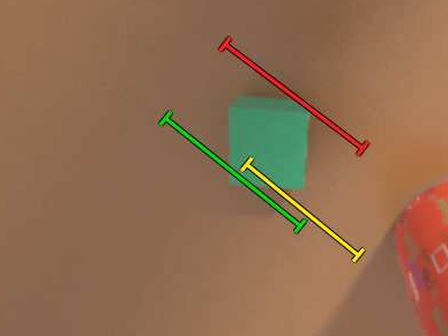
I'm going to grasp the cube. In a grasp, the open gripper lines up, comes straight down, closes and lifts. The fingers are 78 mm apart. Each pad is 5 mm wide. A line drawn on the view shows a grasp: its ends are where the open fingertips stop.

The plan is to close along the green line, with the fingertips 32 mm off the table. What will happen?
It slips out as the fingers close.
